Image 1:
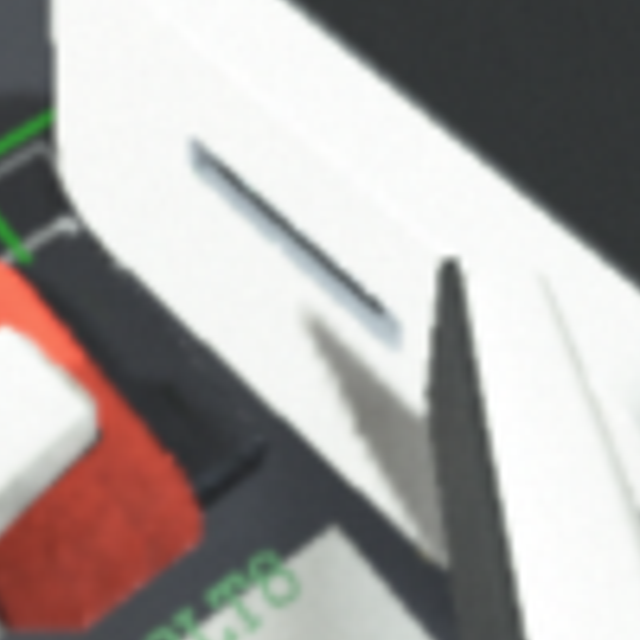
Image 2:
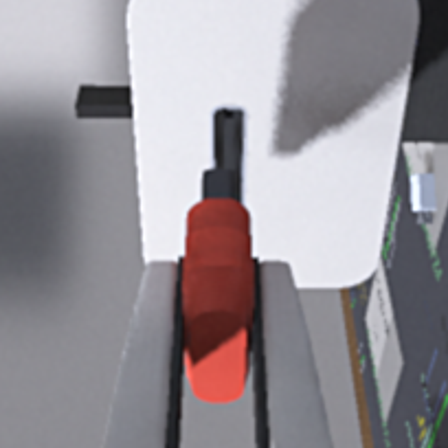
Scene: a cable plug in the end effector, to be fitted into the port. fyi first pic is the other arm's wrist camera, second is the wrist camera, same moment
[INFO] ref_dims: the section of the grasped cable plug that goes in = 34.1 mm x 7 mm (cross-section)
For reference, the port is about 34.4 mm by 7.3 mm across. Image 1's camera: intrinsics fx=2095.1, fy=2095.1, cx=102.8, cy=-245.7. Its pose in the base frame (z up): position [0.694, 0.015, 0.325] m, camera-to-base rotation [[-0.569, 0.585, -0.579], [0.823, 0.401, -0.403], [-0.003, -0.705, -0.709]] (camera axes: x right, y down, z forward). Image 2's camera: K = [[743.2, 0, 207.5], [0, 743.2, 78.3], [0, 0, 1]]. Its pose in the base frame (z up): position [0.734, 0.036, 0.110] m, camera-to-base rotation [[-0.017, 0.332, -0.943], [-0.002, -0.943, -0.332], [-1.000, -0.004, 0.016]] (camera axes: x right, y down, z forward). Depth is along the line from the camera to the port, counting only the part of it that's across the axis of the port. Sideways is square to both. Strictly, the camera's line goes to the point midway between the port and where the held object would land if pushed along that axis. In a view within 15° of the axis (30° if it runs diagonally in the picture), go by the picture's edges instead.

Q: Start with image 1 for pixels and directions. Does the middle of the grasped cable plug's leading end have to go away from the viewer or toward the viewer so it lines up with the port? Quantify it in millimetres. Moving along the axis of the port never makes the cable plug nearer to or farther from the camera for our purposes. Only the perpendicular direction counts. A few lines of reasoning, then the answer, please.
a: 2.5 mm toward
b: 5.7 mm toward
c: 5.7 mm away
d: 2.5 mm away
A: Image 1: leading end at [167, 343], port at [290, 240]
Image 2: leading end at [218, 224], port at [228, 166]
Let g be the gap along the axis, d the offset away from image 1's camera, and s the offset downward in image 1
s ≈ 0.1 mm
In image 1 it looks 18.0 mm out along the axis: 0.91 g + 0.42 d = 18.0
In image 2 it looks -2.3 mm across the axis (right is positive): 0.92 d + 0.38 s = -2.3
Solving: g = 21.0 mm, d = -2.5 mm
Answer: d
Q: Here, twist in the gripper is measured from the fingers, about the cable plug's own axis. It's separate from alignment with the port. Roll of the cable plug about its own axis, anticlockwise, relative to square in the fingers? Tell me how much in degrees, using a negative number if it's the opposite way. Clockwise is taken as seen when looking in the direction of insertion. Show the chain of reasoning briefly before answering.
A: Across its leading end, its midline runs from [77, 239] to [265, 457]
Square in the fingers, that would run from [77, 238] to [265, 457]
So it's rolled about 0°
Answer: 0
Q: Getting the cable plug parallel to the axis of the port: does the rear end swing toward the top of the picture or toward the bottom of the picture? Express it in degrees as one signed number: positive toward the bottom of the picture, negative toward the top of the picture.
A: 5
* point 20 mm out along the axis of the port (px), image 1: [168, 342]
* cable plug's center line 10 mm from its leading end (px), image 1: [97, 393]
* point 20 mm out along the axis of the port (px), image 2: [229, 224]
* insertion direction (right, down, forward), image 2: [0.02, -0.54, 0.84]
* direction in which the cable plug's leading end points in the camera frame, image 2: [0.01, -0.61, 0.79]
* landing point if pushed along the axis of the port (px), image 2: [218, 163]
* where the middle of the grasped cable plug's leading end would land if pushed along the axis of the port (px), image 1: [297, 234]
